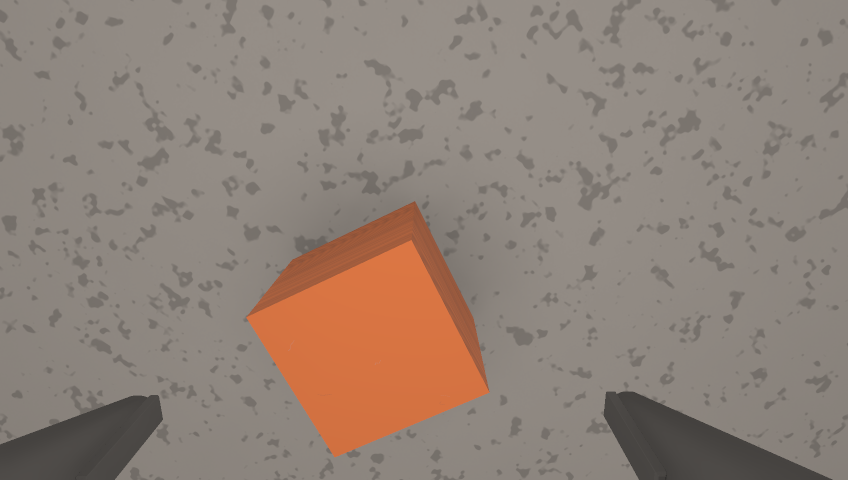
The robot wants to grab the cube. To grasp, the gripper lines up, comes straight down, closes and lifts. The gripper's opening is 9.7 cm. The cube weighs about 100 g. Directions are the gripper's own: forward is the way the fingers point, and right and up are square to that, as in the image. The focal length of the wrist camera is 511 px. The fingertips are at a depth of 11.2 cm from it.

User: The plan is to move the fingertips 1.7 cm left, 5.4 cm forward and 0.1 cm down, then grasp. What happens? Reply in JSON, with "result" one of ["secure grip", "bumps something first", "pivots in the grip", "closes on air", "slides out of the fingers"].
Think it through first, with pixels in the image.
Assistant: Open fingertips: [194, 312] and [495, 309]
Their height above the table: 2.0 cm
Way in: clear.
The fingers overlap it by 2.9 cm from their tips.
Width at the pads: 5.4 cm
Once gripped, the pads press on it about 20° from head-on.
Weight: about 100 g
Center of mass: [378, 317], 0.2 cm horizontally from the middle of where it's gripped
The pads can hold that.
Answer: {"result": "secure grip"}

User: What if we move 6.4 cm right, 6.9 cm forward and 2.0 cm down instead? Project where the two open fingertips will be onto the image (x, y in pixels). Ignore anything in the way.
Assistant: [442, 340] and [713, 337]
